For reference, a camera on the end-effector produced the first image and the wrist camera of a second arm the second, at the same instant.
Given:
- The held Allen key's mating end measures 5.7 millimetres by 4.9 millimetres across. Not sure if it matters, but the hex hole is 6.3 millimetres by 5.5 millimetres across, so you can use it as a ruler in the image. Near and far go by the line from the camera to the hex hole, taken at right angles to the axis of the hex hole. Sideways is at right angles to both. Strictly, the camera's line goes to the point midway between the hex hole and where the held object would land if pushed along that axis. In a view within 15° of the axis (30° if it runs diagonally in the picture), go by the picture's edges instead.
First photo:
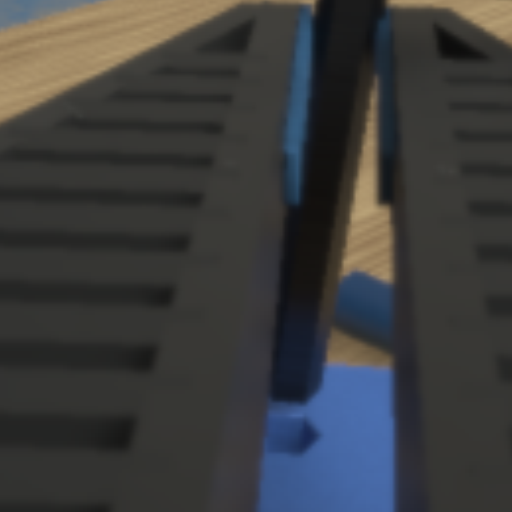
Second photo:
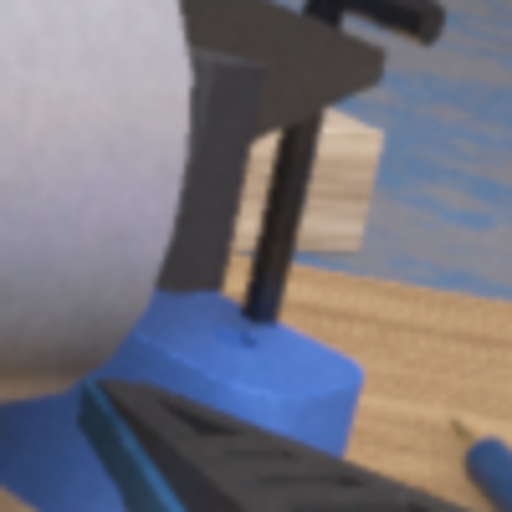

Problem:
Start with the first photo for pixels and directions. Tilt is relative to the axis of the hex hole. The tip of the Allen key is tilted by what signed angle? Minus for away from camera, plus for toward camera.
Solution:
-4°
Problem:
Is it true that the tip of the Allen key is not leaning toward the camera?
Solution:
Yes
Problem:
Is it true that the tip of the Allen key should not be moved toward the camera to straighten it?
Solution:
No
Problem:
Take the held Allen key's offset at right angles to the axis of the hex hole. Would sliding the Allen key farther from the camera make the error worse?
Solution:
Yes
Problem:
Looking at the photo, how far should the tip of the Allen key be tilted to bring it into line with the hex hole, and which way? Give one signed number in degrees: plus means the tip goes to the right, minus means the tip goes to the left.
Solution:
4°
